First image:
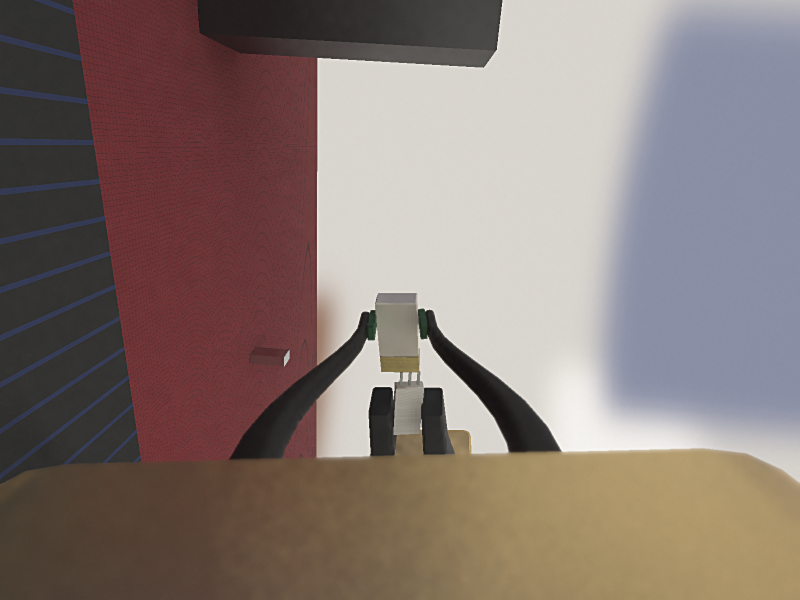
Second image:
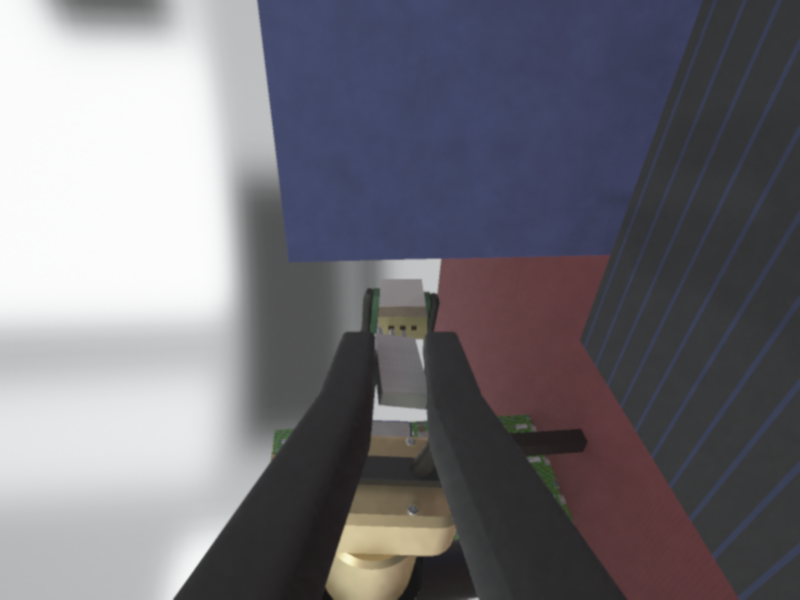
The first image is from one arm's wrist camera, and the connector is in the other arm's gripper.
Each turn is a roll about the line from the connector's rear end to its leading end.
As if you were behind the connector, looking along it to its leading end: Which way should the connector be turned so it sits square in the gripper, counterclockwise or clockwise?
Counterclockwise
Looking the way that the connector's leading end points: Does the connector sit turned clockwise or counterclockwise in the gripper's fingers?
Clockwise
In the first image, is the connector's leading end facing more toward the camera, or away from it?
Toward
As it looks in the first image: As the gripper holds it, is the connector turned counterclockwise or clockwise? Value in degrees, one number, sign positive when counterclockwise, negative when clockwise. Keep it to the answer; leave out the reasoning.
12
